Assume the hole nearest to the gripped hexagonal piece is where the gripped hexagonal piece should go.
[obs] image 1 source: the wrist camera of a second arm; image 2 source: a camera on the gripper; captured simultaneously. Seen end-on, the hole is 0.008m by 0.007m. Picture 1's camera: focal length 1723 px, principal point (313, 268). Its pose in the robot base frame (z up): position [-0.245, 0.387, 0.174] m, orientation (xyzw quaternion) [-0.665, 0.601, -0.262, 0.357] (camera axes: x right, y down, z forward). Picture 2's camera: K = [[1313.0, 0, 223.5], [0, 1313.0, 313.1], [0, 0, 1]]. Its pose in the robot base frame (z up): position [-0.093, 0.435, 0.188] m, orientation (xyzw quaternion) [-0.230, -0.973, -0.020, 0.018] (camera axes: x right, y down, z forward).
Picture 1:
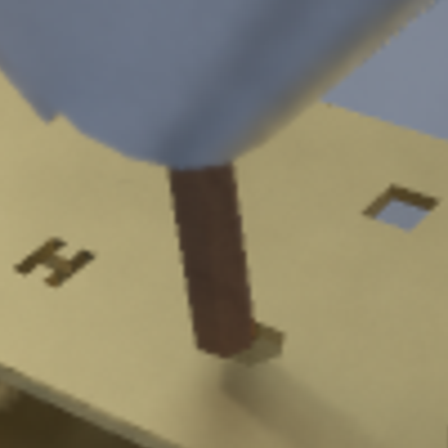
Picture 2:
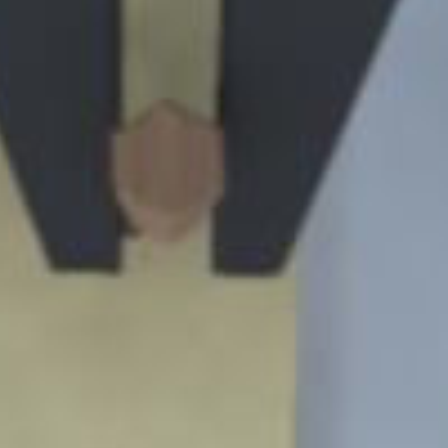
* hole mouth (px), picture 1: (253, 343)
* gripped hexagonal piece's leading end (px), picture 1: (226, 339)
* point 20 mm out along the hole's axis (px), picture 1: (235, 205)
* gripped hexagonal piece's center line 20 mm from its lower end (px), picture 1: (205, 198)
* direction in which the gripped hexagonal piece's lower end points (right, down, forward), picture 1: [0.08, 0.79, 0.61]
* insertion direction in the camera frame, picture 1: [0.08, 0.79, 0.61]
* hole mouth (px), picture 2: (133, 203)
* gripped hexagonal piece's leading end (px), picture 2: (167, 209)
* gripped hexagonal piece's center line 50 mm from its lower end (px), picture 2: (168, 173)
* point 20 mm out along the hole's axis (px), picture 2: (127, 191)
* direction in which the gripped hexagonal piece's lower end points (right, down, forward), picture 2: [-0.04, -0.03, 1.00]
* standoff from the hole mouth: 3.1 mm
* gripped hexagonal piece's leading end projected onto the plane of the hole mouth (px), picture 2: (167, 211)
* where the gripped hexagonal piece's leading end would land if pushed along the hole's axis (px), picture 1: (229, 359)
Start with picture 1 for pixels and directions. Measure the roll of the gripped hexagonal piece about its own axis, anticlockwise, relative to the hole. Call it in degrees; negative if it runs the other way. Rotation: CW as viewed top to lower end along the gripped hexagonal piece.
3.9
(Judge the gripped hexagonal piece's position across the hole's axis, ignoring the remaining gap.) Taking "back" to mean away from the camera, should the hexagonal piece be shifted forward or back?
back
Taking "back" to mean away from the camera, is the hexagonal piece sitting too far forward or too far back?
too far forward
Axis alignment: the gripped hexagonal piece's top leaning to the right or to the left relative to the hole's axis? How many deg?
0.0 degrees
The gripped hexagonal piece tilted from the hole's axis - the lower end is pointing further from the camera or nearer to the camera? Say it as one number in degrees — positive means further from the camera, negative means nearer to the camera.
0.0
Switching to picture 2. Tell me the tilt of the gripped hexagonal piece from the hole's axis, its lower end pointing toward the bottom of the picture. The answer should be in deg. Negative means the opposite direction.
0.0
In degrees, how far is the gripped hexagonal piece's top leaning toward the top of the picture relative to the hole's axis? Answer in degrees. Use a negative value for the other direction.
0.0
